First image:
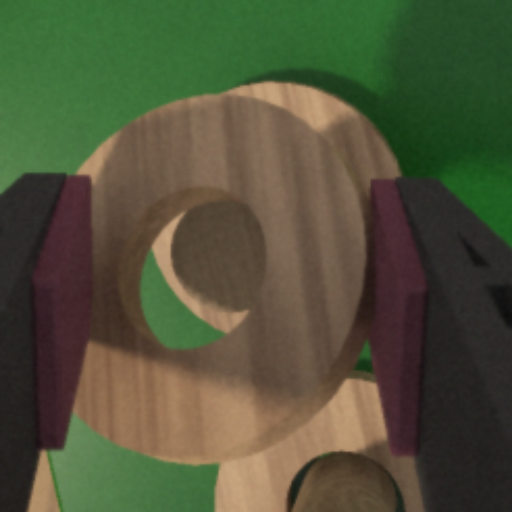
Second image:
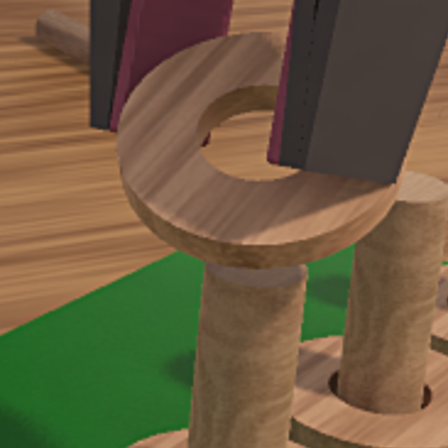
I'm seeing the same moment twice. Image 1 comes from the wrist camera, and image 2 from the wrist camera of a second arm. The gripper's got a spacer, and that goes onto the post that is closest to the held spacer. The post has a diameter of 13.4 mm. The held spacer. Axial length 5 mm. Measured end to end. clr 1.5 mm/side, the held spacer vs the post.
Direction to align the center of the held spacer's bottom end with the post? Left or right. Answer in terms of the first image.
left

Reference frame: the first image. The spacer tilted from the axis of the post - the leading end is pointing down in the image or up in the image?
down

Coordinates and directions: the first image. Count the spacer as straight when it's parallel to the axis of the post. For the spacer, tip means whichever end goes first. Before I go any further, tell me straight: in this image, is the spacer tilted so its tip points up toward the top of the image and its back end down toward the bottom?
No

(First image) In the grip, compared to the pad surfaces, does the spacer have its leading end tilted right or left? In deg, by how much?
right, 25°

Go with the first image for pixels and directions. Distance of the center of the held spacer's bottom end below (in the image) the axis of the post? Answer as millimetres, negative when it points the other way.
0.1

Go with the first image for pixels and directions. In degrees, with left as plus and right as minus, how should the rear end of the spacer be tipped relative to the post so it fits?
-15°

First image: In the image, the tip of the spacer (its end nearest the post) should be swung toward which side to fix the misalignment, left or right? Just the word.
left

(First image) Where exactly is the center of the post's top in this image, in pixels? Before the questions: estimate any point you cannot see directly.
(228,253)

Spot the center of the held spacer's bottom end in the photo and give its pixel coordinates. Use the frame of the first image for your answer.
(211,278)

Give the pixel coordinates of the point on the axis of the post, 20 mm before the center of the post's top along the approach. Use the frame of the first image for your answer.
(190,286)

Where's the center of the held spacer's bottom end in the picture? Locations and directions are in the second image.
(262,157)

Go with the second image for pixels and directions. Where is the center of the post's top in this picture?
(256,265)

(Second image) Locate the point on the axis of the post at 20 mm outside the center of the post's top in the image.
(271,119)

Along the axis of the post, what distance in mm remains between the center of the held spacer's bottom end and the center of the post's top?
14.5 mm

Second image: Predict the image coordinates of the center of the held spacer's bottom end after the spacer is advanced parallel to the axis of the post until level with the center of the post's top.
(251,262)

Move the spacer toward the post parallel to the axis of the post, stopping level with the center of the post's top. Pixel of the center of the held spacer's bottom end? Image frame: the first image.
(237,254)
